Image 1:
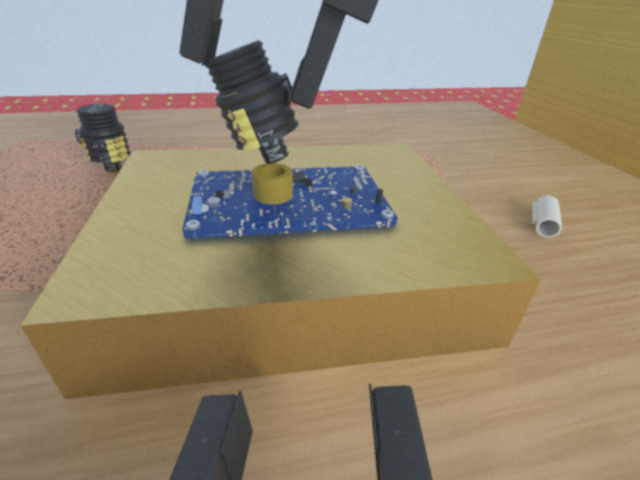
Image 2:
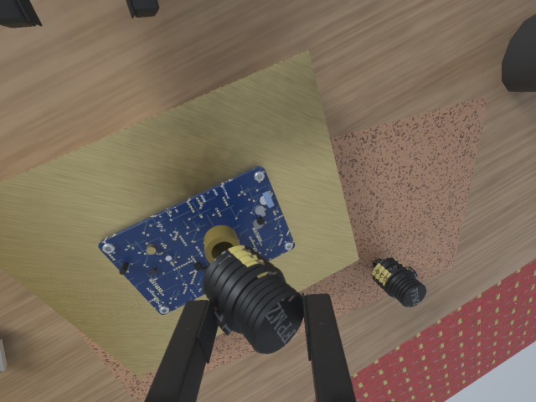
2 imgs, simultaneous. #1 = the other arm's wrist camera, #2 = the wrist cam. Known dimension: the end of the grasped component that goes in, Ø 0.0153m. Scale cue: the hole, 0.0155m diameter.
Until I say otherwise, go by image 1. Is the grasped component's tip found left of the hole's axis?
no

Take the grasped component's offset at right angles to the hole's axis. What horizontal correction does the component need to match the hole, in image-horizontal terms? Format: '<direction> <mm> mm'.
left 3.0 mm

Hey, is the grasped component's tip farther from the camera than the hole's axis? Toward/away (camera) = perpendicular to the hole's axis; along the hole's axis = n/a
yes

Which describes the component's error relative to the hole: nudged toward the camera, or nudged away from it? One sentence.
It's nudged away from the camera.

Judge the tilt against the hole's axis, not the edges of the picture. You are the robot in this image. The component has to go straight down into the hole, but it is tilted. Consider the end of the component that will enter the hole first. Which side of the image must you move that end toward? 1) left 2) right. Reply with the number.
1

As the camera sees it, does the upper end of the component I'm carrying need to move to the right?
Yes

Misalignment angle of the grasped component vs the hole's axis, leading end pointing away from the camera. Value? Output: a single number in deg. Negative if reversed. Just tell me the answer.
-4

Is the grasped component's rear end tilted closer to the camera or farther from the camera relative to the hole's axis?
farther
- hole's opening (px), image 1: [272, 171]
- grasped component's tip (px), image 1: [277, 157]
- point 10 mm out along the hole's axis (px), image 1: [271, 154]
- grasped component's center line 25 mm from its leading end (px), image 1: [259, 116]
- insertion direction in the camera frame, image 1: [-0.04, 0.82, 0.56]
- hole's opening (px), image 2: [223, 251]
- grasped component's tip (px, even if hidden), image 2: [222, 263]
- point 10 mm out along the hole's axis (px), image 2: [225, 260]
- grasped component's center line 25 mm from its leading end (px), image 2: [242, 284]
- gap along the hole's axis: 6.6 mm
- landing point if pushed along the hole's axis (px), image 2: [221, 257]
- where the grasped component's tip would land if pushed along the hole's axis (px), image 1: [277, 168]
